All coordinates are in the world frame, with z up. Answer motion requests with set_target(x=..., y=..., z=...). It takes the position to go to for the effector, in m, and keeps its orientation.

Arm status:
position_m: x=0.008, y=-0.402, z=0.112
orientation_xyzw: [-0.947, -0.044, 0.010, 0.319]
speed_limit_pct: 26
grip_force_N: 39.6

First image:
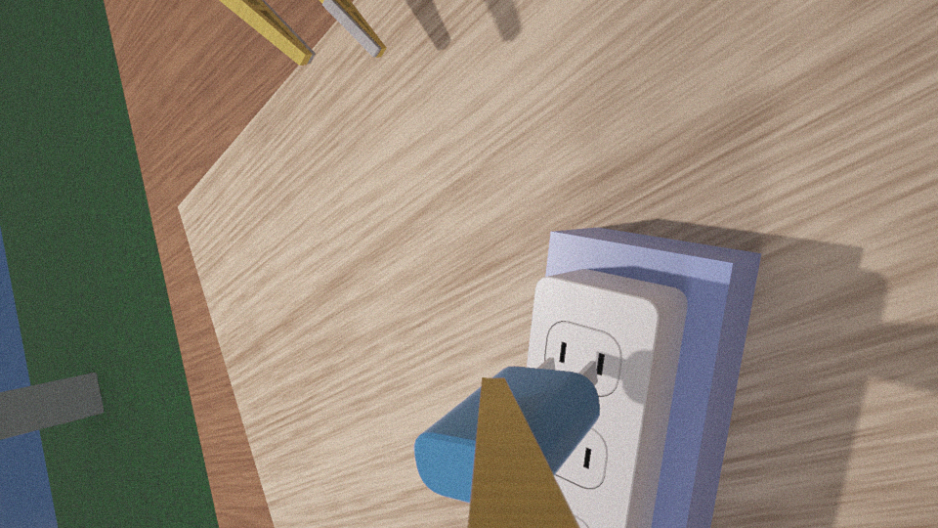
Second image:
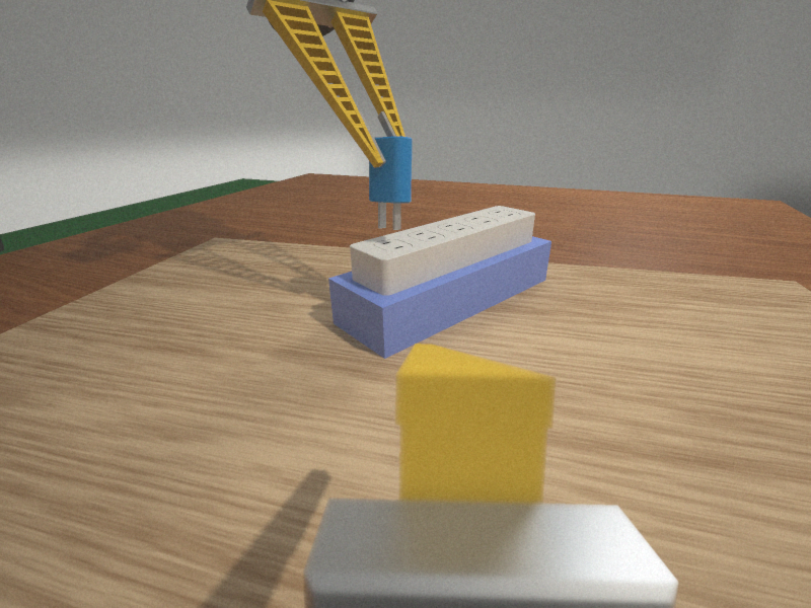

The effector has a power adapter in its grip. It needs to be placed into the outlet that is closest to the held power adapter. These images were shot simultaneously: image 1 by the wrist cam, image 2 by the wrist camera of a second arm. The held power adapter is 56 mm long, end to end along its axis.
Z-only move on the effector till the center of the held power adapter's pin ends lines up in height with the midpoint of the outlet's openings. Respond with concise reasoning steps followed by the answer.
Now at x=0.008, y=-0.402, z=0.112
Move by x=0.000, y=0.000, z=-0.010
x: 0.008 + 0.000 = 0.008
y: -0.402 + 0.000 = -0.402
z: 0.112 - 0.010 = 0.102
Final answer: set_target(x=0.008, y=-0.402, z=0.102)
